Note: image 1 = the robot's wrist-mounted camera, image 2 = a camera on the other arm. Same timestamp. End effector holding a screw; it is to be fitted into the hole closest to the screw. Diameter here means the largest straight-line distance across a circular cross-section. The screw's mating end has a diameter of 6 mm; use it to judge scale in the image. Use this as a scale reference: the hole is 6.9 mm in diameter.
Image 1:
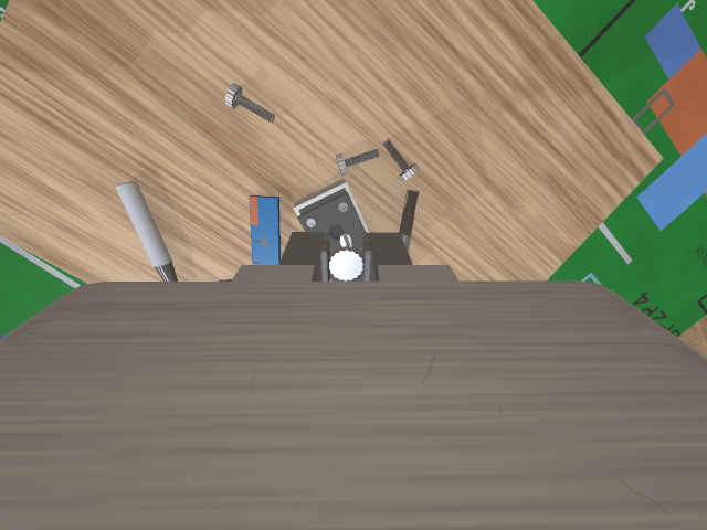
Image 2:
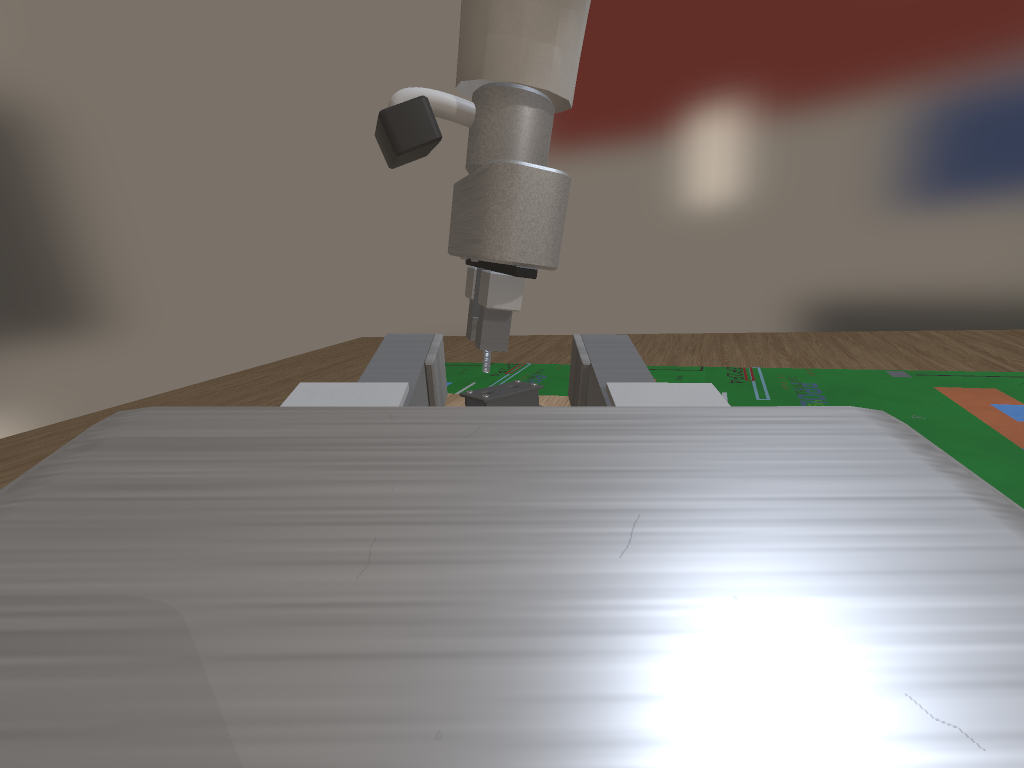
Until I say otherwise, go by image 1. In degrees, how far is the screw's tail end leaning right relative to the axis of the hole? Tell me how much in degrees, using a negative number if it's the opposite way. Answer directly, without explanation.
-7
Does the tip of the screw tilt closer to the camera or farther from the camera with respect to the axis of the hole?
closer
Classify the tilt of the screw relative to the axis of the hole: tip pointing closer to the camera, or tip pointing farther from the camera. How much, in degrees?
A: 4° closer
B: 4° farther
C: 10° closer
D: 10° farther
A
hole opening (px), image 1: (337, 231)
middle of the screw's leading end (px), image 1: (345, 239)
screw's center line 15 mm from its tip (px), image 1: (345, 251)
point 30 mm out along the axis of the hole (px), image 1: (342, 249)
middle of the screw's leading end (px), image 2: (485, 371)
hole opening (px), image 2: (487, 392)
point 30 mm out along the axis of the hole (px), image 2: (486, 353)
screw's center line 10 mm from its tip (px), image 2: (486, 359)
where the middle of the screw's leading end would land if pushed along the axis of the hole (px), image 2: (486, 391)
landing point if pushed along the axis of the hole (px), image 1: (343, 231)
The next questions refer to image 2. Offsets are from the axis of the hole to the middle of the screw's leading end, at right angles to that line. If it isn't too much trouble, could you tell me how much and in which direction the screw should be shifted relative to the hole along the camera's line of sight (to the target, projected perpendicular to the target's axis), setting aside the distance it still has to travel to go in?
2.7 mm toward the camera
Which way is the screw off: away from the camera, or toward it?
away
